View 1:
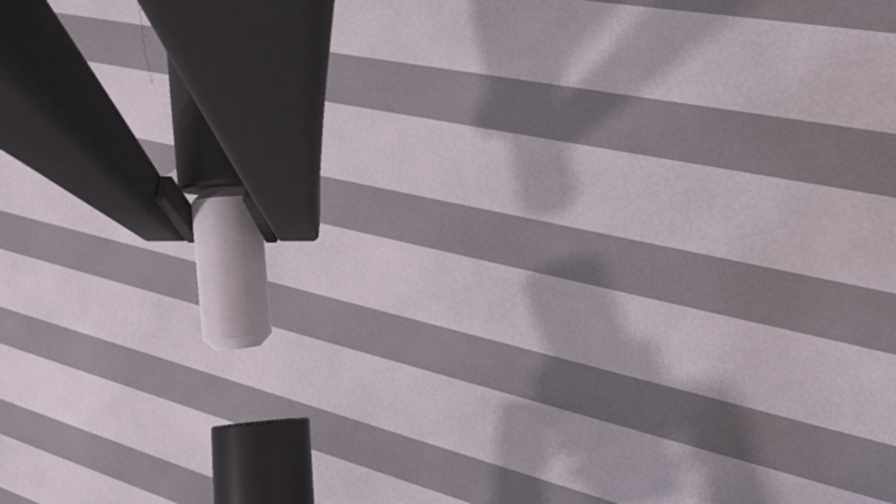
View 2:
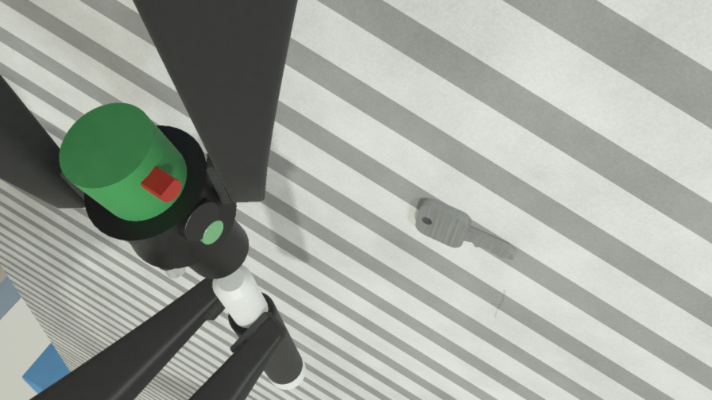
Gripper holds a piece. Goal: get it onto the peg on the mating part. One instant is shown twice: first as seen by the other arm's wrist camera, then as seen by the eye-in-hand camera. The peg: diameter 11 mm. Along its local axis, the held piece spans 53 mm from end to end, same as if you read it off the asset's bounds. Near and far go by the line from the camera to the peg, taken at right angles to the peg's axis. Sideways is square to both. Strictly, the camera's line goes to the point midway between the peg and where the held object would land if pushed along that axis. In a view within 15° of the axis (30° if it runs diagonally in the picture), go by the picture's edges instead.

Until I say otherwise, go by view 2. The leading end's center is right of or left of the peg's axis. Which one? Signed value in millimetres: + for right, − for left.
1.4
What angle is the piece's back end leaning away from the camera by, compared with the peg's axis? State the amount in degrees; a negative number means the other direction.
-1
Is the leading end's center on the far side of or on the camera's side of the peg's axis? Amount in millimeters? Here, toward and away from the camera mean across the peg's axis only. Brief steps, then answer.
View 2: leading end at (219, 249), peg at (230, 279)
View 1: leading end at (261, 421), peg at (238, 347)
Let g be the gap along the axis, d the offset away from view 2's camera, and s the offset to the right in view 2
s ≈ 1.4 mm
In view 2 it looks 8.0 mm out along the axis: 0.47 g + 0.89 d - 0.01 s = 8.0
In view 1 it looks 12.7 mm out along the axis: 1.0 g + 0.01 d - 0.06 s = 12.7
Solving: g = 12.8 mm, d = 2.3 mm
Answer: 2.3 mm to the far side
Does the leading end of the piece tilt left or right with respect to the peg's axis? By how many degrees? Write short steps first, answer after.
Leading end at (219, 249)
50 mm back along its center line: (115, 153)
If it were straight, that would be at (148, 129)
The difference has a component of 40.1 px left
At about 5.73 px/mm, that's 40.1 / 5.73 = 7.0 mm
Its back end leans asin(7.0 / 50) = 8° that way, so its leading end points right
Answer: 8° right
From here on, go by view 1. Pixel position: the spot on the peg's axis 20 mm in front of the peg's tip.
(249, 469)
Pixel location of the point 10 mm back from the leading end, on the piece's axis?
(263, 483)
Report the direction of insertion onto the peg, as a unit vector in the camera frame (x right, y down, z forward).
[-0.09, -1.00, 0.03]
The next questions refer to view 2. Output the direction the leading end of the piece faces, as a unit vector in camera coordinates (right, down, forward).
[0.15, 0.42, 0.90]
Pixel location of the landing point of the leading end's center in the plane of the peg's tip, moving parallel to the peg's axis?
(231, 269)
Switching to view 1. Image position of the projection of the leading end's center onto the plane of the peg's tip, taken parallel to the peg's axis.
(254, 345)
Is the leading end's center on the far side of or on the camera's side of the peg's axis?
far side
